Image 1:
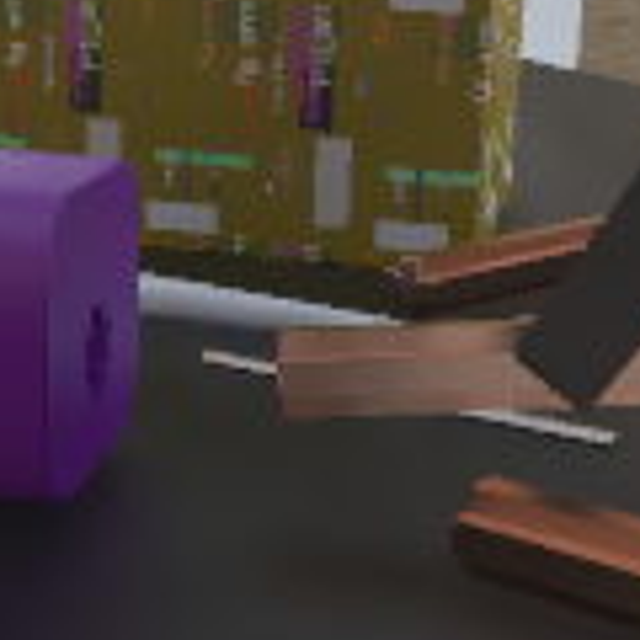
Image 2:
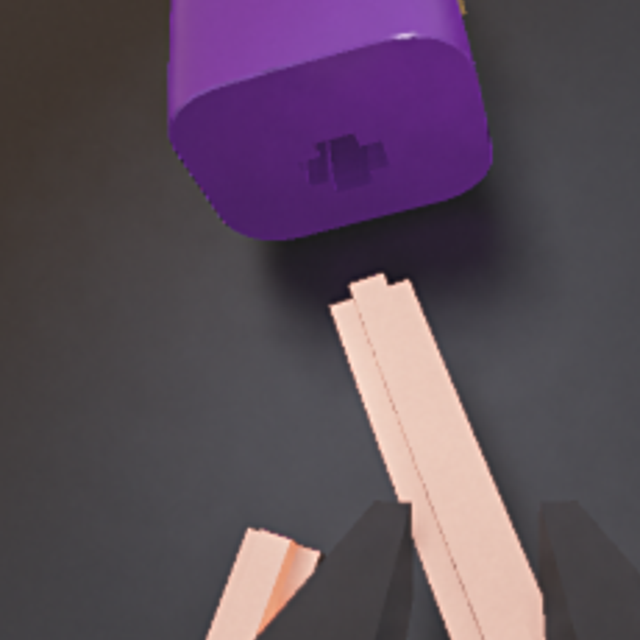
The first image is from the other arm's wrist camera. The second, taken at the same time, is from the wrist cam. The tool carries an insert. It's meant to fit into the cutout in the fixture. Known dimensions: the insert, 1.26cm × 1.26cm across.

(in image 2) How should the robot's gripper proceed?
Swing the insert's tail end 10° left and 6° to the far side, pivoting on its tip. Twist it 7° counterclockwise, as seen from its tail end. Move the insert 1.1 mm left and 0.9 mm to the near side. Then slide it straight in.
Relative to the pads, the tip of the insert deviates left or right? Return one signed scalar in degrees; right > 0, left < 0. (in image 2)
-21
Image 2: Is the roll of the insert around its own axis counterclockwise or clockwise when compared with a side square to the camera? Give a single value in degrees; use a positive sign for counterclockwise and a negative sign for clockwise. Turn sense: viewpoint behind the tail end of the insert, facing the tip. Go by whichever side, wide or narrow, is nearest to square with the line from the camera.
-4
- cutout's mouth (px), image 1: x=97, y=352
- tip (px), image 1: x=278, y=373
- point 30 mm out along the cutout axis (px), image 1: x=301, y=369
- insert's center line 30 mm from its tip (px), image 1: x=483, y=364
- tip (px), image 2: x=371, y=301
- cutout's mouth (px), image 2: x=344, y=164
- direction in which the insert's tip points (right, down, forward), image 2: [-0.35, -0.79, 0.50]
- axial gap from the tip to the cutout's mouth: 26.5 mm
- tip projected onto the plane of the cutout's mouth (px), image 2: x=351, y=166
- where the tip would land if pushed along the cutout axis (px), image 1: x=99, y=357
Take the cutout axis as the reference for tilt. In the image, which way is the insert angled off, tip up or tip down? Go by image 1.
Tip down
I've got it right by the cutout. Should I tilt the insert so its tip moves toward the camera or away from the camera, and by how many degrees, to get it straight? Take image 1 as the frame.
Tip away from the camera, 9°
